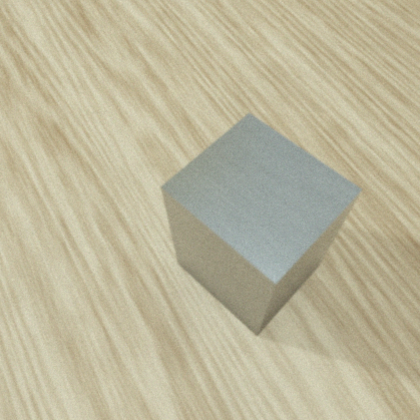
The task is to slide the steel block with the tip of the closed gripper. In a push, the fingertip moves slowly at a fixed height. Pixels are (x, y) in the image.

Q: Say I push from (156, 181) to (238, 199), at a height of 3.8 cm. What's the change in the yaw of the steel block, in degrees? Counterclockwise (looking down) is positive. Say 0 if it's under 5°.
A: -17
